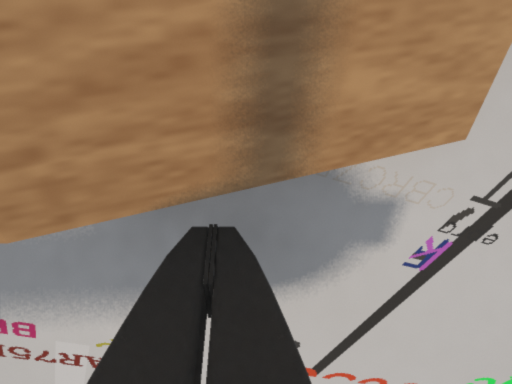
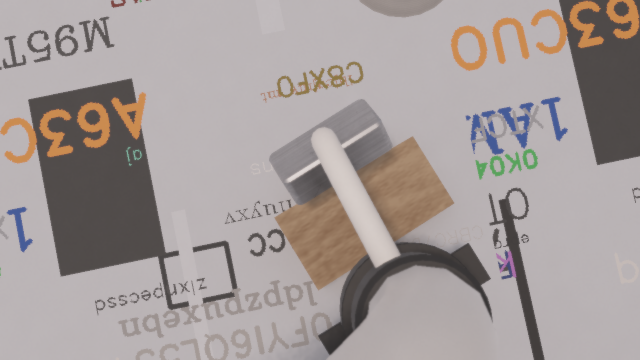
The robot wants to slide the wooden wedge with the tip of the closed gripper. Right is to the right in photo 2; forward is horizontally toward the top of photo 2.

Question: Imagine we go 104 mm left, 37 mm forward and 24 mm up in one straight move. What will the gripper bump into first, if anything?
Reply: The wooden wedge
